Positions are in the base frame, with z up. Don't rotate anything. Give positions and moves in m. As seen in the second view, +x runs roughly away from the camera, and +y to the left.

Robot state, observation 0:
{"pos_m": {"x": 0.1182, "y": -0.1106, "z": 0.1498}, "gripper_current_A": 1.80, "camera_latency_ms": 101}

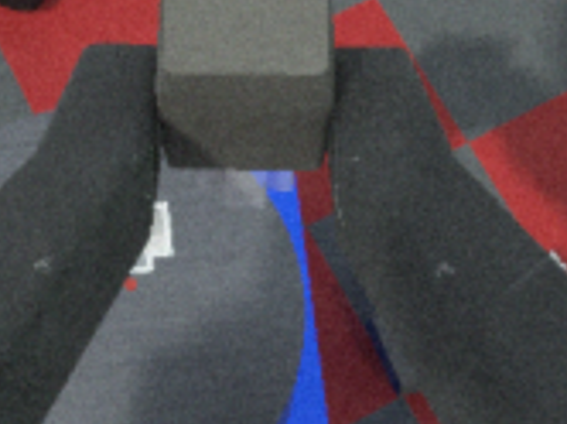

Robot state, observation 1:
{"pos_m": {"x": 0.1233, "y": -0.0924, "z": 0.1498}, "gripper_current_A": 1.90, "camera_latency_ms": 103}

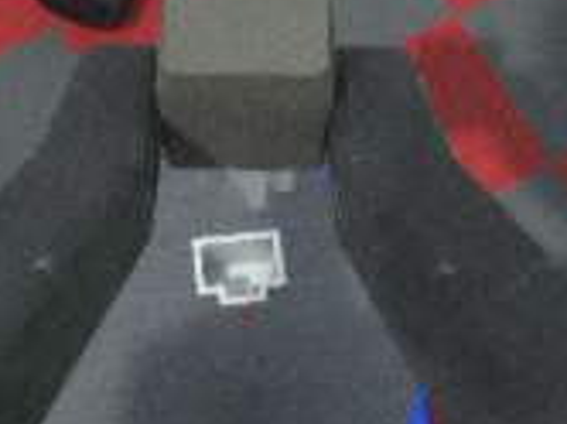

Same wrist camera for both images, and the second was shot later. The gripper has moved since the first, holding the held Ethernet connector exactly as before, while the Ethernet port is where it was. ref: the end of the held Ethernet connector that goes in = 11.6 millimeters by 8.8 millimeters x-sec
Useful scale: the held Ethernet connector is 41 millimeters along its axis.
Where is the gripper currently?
{"x": 0.1233, "y": -0.0924, "z": 0.1498}
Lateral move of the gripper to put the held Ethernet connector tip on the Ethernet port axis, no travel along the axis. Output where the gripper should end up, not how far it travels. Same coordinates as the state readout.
{"x": 0.1281, "y": -0.0917, "z": 0.1498}
